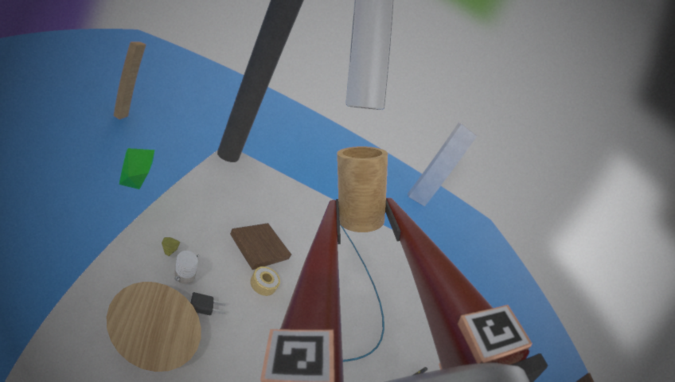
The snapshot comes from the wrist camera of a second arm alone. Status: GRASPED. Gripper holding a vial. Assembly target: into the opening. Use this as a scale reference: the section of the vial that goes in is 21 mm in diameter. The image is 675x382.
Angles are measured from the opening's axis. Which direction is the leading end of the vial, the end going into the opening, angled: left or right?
left
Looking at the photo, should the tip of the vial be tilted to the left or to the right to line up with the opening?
To the right.
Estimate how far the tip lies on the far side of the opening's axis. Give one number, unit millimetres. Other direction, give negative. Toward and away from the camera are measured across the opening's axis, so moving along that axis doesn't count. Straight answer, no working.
-1.6
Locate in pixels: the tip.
(365, 108)
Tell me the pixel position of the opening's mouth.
(362, 152)
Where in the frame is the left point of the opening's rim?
(342, 152)
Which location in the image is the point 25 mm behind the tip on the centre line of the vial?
(369, 62)
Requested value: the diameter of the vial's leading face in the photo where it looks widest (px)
35
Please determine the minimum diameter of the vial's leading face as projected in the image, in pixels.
1
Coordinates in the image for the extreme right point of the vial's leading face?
(382, 109)
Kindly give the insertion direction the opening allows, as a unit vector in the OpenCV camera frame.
[0.03, 0.92, 0.40]
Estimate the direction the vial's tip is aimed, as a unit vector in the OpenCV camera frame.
[-0.08, 0.94, 0.34]
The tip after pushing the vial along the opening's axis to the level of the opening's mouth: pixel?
(365, 153)
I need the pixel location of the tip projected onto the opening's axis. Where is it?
(362, 107)
